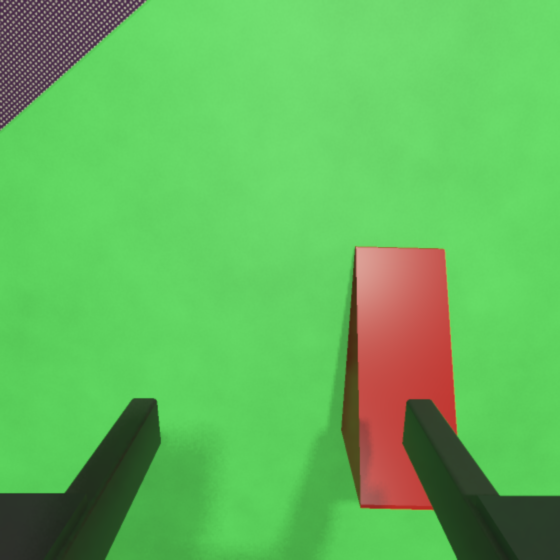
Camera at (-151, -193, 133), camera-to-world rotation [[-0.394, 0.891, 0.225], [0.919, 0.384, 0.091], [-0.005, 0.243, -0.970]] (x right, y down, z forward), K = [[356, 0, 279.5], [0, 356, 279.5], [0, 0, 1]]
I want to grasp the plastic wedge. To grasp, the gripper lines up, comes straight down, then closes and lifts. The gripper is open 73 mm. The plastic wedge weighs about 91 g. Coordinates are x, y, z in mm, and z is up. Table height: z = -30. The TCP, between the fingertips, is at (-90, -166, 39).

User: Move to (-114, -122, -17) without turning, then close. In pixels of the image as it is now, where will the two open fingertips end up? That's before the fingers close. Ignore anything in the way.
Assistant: (311, 333) and (474, 334)

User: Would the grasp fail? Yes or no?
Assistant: No

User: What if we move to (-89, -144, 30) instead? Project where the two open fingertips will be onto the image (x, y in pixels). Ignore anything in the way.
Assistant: (234, 427) and (454, 427)

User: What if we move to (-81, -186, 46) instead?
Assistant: (76, 436) and (335, 437)
